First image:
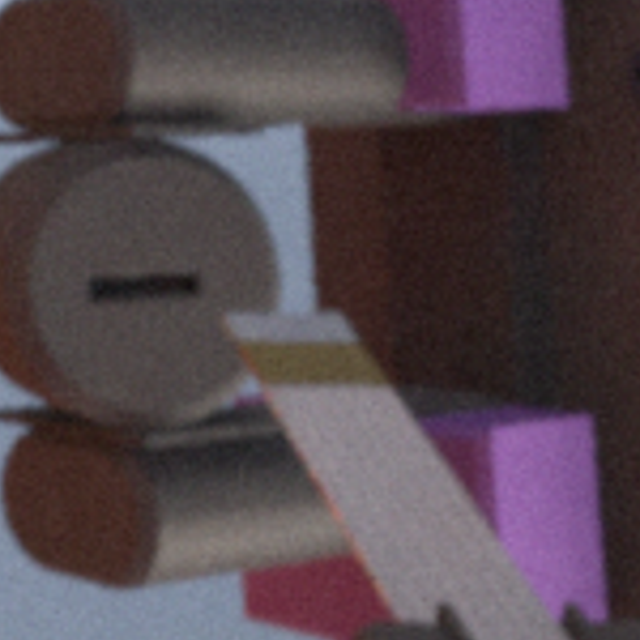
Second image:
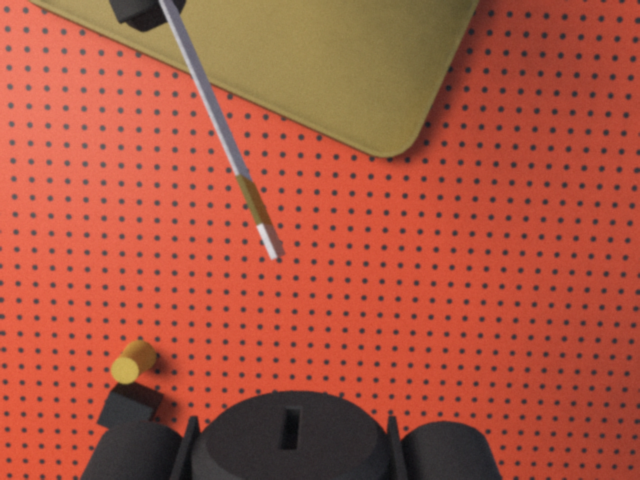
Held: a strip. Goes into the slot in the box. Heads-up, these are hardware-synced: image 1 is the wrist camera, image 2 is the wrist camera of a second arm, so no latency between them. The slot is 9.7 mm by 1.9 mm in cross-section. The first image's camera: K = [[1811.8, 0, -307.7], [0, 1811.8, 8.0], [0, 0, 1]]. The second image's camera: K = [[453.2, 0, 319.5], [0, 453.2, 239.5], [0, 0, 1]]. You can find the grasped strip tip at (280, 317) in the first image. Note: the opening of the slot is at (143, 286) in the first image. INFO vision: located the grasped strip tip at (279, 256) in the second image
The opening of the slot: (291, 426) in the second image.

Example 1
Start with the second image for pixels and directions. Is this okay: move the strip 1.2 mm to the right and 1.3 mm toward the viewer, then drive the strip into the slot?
No. That move goes the wrong way. Tilt the strip's rear end 23° to the right and 11° toward the viewer, pivoting on its tip. Move the strip 1.2 mm to the right and 1.3 mm away from the viewer. Then guide it straight in.
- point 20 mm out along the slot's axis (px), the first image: (248, 300)
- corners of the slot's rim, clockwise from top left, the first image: (87, 276), (197, 272), (199, 295), (88, 300)
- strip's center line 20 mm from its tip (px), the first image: (380, 472)
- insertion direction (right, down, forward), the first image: [-0.14, 0.10, 0.99]
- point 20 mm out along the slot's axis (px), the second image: (289, 272)
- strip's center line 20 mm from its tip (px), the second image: (211, 103)
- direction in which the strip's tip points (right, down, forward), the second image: [0.40, 0.91, -0.02]
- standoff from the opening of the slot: 22.2 mm
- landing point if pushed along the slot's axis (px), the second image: (281, 431)
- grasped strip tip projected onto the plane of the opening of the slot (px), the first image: (159, 299)
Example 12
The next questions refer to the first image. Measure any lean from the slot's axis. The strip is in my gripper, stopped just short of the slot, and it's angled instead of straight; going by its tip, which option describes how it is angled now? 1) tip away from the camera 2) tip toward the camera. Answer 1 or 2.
1
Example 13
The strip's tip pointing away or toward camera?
away
